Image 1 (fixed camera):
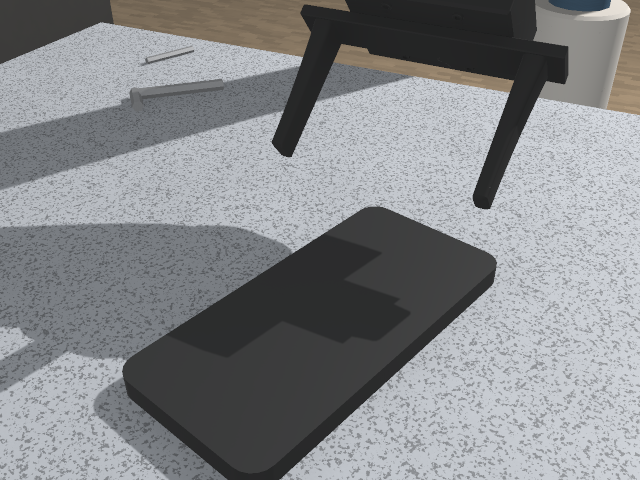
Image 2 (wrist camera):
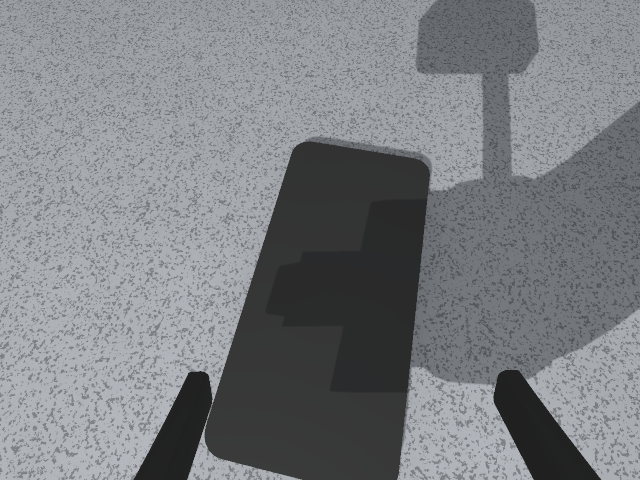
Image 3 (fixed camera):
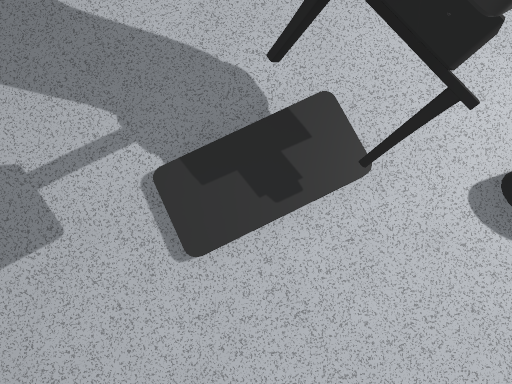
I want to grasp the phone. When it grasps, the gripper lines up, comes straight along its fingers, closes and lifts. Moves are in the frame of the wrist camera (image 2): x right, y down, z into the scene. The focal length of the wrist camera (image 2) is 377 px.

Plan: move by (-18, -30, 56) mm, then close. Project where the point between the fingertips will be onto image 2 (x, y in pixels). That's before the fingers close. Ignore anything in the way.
(304, 277)

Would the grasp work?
No
